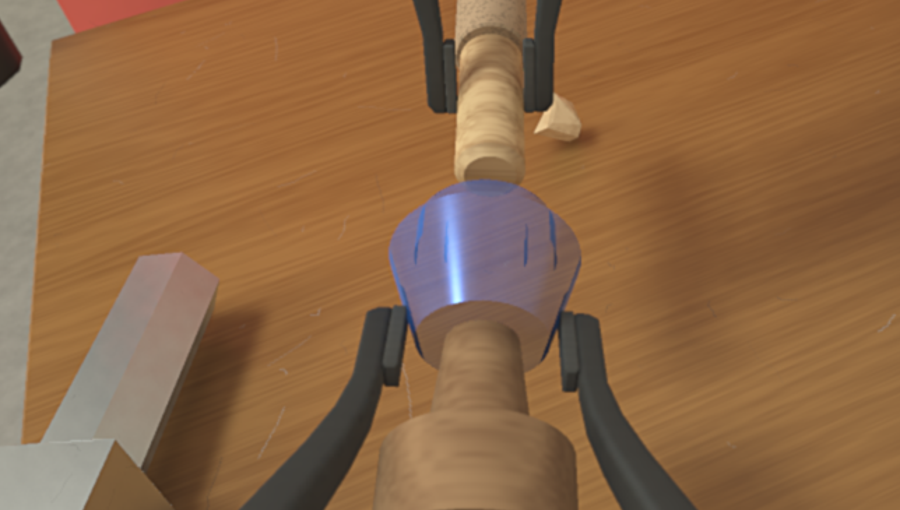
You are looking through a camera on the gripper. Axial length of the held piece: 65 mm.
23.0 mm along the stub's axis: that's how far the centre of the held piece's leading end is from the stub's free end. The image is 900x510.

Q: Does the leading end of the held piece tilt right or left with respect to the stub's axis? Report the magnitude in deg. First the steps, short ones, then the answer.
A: Leading end at (486,229)
50 mm back along its center line: (478,463)
If it were straight, that would be at (483,460)
The difference has a component of 5.6 px left
At about 6.49 px/mm, that's 5.6 / 6.49 = 0.9 mm
Its back end leans asin(0.9 / 50) = 1° that way, so its leading end points right
So: 1 degree right

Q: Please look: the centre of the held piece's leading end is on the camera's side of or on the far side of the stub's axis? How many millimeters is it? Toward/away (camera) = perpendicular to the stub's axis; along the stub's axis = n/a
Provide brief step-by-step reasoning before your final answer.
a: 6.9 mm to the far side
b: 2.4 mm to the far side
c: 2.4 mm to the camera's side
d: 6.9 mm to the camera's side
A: Leading end at (486,229), stub at (490,176)
Gap along the axis ≈ 23.0 mm
Pushed straight on, it lands at (487,151)
Its miss has a component of 25.0 px towards the camera
Scale that way ≈ 3.63 px/mm
Offset = 25.0 / 3.63 = 6.9 mm
So: d

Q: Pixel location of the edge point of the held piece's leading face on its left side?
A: (417,227)

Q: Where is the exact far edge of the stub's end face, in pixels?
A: (489,196)

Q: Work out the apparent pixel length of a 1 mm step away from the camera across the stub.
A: 3.5

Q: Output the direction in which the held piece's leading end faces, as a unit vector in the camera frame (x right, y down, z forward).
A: [0.00, -0.78, 0.62]
